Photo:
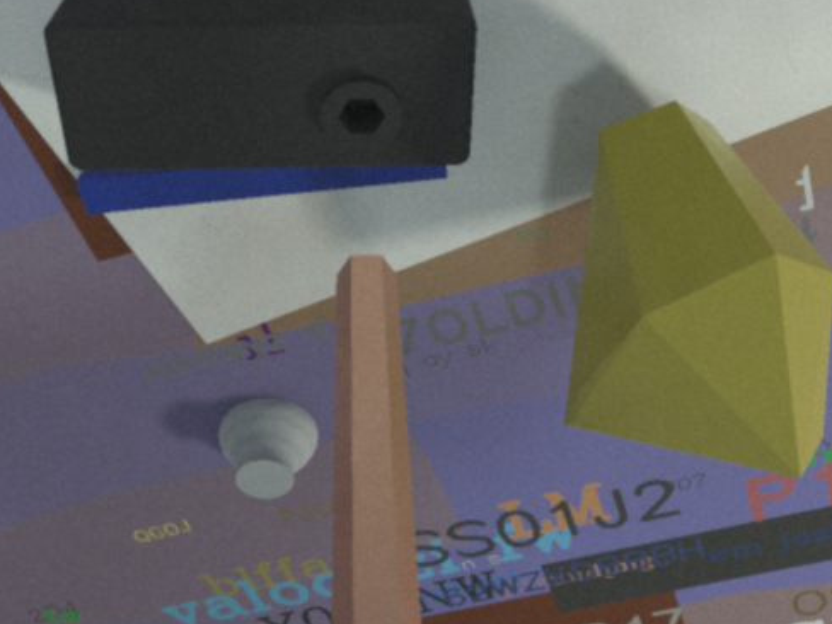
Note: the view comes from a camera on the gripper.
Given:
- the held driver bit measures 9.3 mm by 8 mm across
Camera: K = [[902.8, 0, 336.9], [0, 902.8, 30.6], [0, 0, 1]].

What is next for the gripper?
It's lined up and straight, so guide it straight in.
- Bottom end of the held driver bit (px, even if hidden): [366, 272]
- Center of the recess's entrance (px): [361, 116]
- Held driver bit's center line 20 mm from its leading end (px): [369, 375]
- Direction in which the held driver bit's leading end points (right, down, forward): [0.01, -0.46, 0.89]
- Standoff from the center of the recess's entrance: 44.5 mm
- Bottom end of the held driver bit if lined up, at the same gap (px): [366, 272]
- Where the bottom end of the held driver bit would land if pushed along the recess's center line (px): [361, 116]
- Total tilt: 0°
